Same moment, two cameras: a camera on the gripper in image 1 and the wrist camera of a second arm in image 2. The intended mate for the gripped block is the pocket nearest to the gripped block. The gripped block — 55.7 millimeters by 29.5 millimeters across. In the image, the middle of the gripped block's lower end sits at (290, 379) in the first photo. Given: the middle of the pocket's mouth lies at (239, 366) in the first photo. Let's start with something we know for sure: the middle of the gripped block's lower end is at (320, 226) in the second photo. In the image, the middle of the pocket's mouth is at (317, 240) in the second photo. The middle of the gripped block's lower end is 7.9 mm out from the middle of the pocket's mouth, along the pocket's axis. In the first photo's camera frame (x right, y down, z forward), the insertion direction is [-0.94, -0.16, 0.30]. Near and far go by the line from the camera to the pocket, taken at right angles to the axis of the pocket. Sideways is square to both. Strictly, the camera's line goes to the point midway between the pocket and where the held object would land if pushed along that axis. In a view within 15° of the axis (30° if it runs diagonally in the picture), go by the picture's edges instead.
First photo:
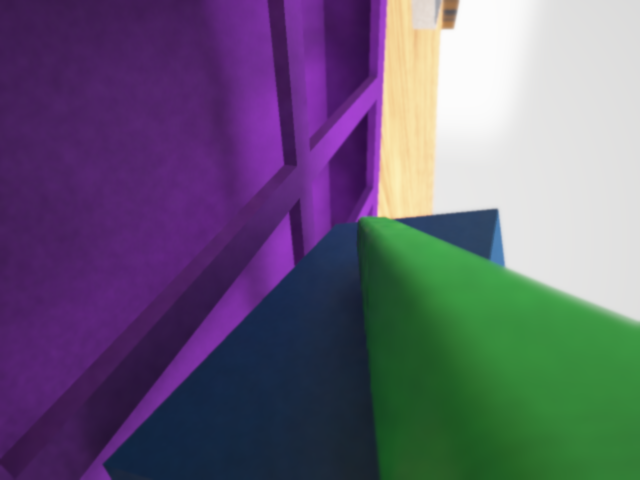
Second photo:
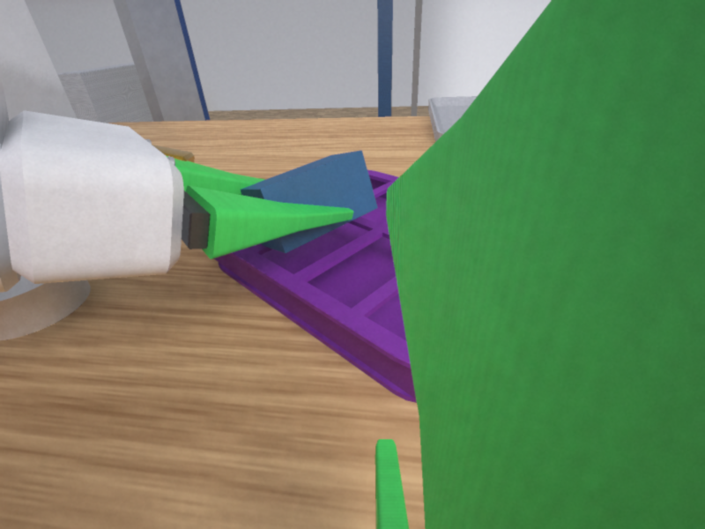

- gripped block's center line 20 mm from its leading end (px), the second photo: (307, 189)
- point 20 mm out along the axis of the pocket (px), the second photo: (313, 205)
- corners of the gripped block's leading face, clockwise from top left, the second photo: (262, 245), (346, 206), (377, 208), (285, 253)
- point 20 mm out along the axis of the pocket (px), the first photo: (362, 402)
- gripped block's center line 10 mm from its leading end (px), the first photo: (348, 385)

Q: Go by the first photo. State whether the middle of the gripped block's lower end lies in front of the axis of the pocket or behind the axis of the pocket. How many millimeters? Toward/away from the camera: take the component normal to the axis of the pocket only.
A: 2.3 mm behind

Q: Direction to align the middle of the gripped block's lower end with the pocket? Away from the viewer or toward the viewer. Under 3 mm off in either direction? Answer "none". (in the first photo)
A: none

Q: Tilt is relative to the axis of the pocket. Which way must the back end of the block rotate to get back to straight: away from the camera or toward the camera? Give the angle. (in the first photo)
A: Away from the camera, 15.6°

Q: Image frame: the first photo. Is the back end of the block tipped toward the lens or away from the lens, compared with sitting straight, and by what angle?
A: Toward the lens, 15.6°

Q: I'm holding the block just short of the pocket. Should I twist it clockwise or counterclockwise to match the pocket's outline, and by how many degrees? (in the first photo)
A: Counterclockwise, 8.9 degrees.

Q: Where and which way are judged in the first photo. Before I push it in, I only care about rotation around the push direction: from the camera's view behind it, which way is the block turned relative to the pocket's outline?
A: Clockwise
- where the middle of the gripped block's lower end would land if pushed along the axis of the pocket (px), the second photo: (321, 240)
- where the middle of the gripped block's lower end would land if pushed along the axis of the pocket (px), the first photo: (245, 366)

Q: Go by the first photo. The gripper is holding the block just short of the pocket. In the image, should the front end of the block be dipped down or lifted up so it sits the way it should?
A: up

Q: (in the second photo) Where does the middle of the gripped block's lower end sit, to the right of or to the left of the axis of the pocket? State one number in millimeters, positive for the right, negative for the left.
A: 2.2

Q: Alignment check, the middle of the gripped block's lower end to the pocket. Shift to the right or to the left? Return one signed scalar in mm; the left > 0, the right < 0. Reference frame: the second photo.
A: 2.2

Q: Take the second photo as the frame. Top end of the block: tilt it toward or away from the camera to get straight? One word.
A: toward

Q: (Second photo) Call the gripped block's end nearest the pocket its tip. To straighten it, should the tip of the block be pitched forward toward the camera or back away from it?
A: The tip should be pitched back away from the camera.
